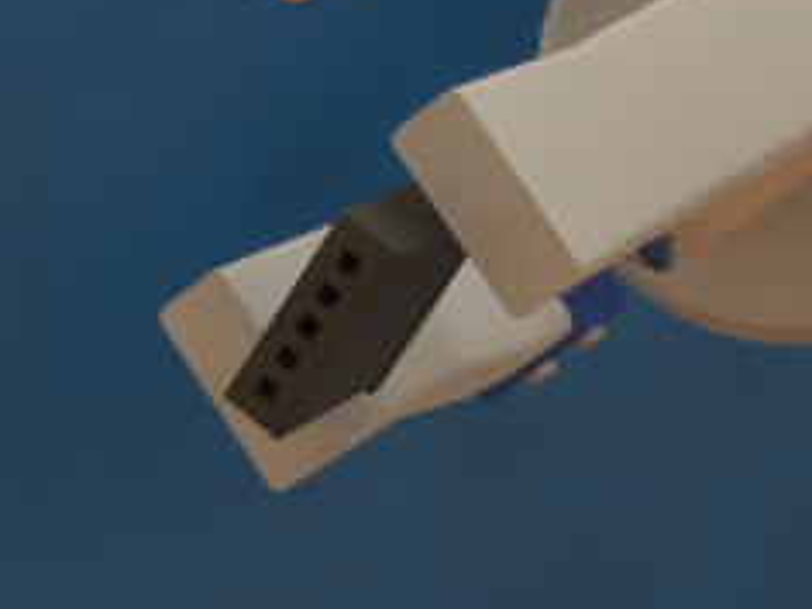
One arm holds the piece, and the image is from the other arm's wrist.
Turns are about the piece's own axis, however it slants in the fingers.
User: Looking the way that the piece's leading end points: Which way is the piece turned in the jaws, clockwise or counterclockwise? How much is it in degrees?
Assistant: 19 degrees clockwise

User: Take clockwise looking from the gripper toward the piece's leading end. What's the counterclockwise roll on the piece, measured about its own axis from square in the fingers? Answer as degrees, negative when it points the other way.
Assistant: -19

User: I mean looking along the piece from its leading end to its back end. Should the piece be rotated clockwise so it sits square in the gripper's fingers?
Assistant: Yes
